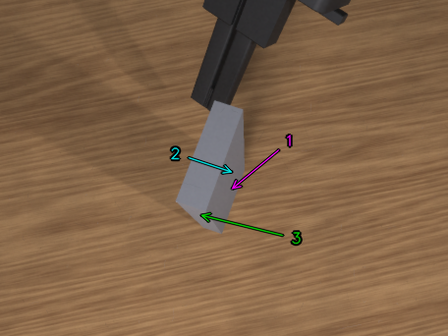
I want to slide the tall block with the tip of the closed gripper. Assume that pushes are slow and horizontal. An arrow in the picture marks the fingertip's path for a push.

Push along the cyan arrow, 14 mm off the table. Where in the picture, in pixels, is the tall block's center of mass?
[219, 181]

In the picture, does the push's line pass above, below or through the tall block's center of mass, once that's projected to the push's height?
Above it

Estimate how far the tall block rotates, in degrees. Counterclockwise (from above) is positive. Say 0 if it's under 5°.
-38
